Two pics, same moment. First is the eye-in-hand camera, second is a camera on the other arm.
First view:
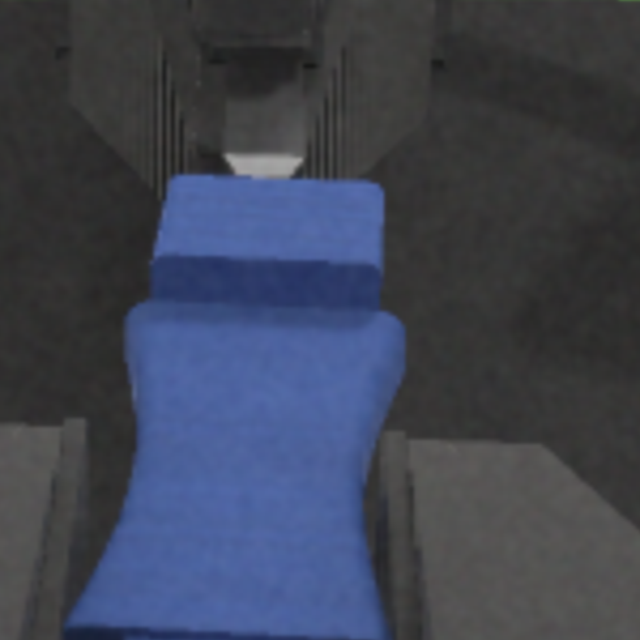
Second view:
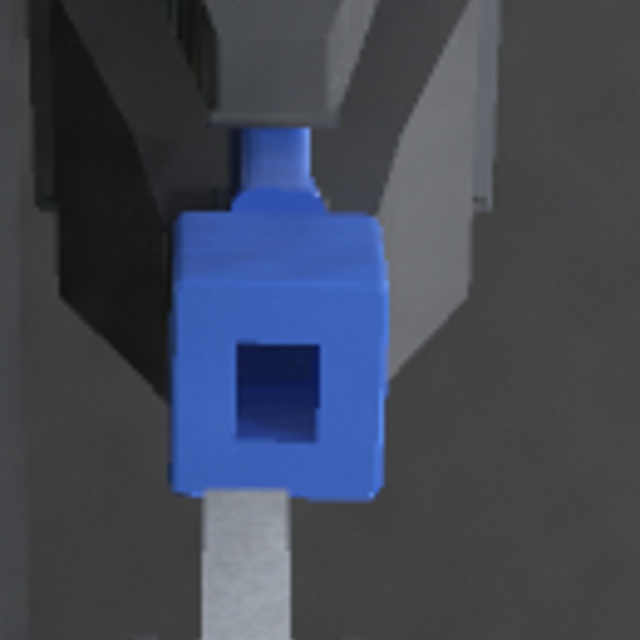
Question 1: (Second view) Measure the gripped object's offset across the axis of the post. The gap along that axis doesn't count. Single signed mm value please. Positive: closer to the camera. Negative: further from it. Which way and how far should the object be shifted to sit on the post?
-1

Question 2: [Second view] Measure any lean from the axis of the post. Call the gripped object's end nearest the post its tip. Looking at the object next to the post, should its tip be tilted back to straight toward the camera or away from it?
Its tip should be tilted back away from the camera.

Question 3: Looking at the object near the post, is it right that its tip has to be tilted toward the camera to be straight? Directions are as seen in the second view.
No

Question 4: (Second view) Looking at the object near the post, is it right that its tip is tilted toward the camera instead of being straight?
Yes

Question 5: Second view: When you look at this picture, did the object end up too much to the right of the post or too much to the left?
right

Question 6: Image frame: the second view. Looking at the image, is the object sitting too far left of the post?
No
